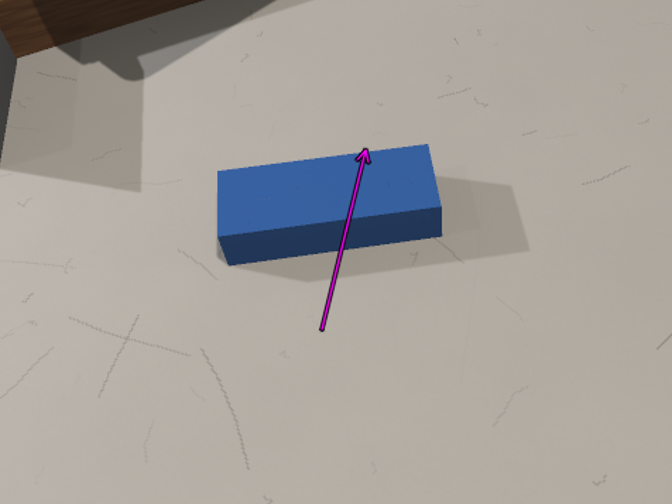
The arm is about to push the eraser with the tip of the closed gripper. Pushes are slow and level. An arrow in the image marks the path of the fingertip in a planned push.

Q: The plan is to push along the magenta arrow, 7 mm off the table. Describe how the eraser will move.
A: It slides, and turns counterclockwise by about 40° (seen from above).

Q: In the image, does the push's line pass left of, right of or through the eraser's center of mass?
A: Right of it

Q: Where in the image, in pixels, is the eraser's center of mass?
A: (330, 203)
